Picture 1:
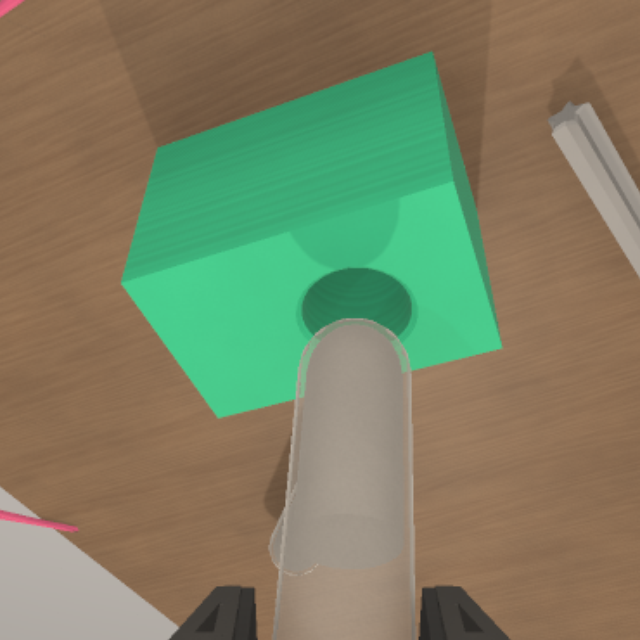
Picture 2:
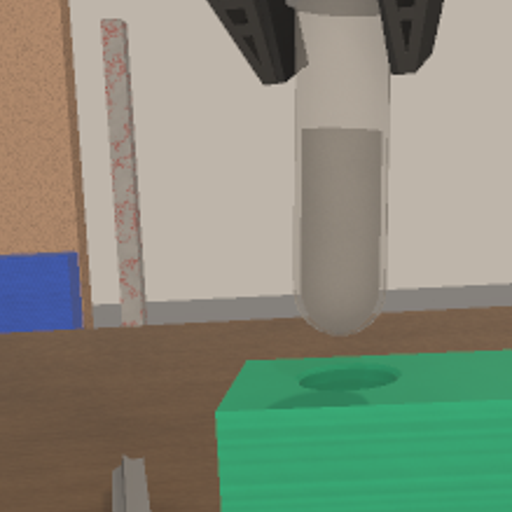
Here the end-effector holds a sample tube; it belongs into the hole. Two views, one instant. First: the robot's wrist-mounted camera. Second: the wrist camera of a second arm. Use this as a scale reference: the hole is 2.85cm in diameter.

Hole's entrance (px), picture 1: (356,315)
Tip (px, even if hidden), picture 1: (356,334)
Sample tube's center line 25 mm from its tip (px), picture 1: (352,416)
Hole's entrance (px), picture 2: (347,376)
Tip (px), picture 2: (339,334)
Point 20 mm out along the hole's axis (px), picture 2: (344,307)
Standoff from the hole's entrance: 13.6 mm
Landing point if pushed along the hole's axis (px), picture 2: (341,381)
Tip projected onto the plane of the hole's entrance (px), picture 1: (355,297)
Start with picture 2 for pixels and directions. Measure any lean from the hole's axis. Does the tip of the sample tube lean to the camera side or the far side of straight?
It leans to the camera side, by 2°.
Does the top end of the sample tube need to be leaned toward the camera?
Yes
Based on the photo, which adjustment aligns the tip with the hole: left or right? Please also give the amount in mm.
1.9 mm right
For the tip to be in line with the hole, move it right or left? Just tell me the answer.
Right
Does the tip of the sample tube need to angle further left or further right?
Further right
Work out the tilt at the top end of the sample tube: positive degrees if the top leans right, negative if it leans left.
+3°
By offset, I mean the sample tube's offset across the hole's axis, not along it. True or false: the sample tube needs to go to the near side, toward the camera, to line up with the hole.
False
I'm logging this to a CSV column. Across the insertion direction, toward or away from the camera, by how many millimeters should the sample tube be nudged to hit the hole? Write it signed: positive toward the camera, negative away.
-5.8
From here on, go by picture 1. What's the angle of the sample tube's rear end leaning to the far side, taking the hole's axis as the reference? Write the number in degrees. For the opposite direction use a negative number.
+3
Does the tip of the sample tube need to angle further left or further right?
Further left
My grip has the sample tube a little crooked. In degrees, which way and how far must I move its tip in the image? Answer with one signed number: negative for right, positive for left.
2°
